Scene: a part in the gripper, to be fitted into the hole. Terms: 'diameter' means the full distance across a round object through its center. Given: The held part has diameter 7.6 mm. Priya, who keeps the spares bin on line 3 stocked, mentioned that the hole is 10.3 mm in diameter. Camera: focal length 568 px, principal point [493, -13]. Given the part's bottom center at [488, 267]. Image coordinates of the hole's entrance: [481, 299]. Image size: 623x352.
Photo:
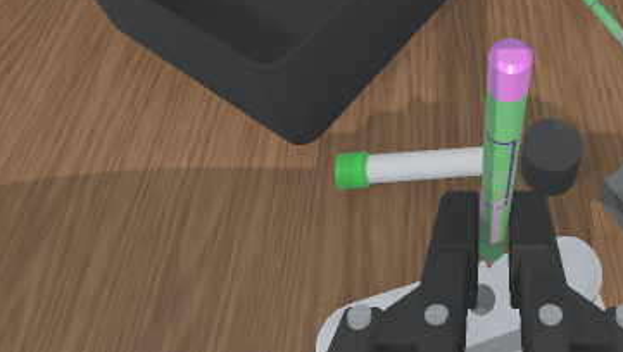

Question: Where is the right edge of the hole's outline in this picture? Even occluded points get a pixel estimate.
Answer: [495, 298]
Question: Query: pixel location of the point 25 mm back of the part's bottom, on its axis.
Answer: [492, 236]
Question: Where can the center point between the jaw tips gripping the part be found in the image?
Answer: [493, 219]
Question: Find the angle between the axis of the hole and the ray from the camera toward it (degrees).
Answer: 15.6
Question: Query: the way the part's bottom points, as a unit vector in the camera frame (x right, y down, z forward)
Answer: [-0.04, 0.70, 0.72]
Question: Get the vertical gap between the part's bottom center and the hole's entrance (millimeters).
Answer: 36.2
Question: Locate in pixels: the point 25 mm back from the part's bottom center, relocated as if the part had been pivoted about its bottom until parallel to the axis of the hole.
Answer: [488, 236]
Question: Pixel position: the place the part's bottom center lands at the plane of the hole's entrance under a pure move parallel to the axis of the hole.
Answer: [489, 302]
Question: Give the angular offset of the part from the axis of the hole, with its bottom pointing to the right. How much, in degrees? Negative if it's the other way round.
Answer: -2.3
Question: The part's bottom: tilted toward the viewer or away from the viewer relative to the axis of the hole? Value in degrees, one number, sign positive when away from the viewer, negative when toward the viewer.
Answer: +0.3
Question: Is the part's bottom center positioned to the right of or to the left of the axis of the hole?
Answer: right
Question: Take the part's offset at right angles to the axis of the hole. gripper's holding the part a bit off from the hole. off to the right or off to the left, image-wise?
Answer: to the right
